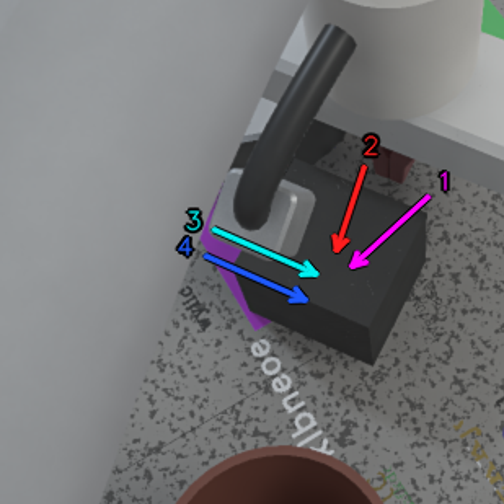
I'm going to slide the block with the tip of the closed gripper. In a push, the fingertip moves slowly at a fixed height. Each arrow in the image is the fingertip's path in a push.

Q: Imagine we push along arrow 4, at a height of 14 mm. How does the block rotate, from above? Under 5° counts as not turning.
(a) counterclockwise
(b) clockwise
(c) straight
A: a
